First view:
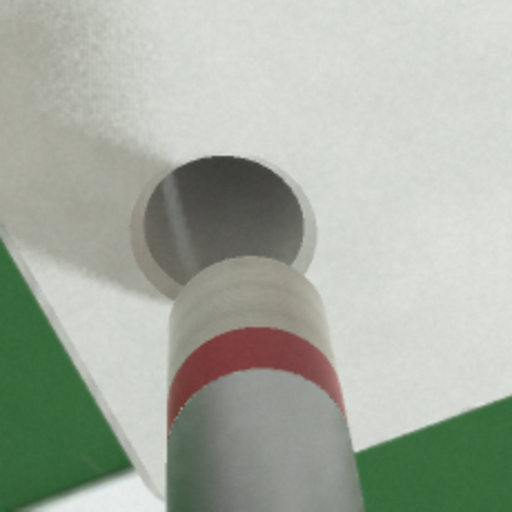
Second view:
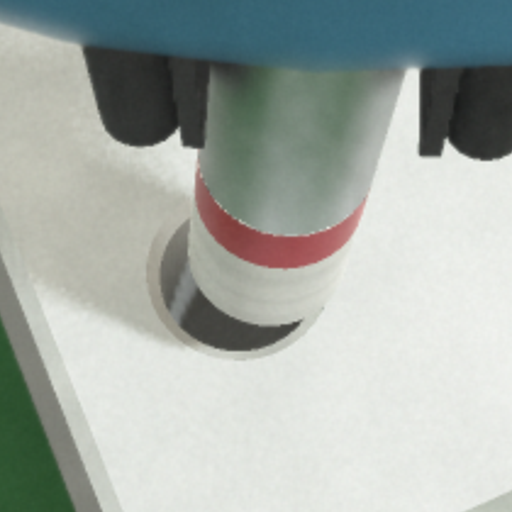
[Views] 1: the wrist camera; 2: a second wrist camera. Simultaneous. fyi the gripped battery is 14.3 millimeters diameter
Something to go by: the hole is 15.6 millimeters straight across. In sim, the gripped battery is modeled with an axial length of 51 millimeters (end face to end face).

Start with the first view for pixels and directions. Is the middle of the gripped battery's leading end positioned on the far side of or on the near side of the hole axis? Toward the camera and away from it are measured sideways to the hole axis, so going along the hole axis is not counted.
Far side
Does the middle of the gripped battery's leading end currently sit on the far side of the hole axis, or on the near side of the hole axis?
Far side
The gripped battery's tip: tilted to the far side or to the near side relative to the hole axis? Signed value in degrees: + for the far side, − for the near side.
+6
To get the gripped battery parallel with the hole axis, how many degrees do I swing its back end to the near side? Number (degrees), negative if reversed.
-6
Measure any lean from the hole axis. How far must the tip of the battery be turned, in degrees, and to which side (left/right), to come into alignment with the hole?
4 degrees, right
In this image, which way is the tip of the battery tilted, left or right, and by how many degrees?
Left, 4 degrees
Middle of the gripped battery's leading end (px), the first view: [248, 327]
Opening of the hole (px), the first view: [223, 234]
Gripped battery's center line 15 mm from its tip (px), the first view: [256, 424]
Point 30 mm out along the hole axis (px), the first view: [205, 443]
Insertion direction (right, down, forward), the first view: [0.02, -0.31, 0.95]
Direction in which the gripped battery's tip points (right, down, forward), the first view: [-0.06, -0.22, 0.97]
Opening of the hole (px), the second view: [239, 270]
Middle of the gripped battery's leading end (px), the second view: [267, 253]
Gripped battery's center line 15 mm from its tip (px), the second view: [282, 176]
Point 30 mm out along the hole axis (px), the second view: [235, 149]
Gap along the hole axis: 11.7 mm
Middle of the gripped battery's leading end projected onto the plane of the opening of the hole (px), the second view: [266, 294]
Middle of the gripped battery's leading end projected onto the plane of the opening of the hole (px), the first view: [251, 255]
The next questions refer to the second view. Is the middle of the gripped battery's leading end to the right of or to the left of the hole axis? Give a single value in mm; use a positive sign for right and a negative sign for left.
+2.6
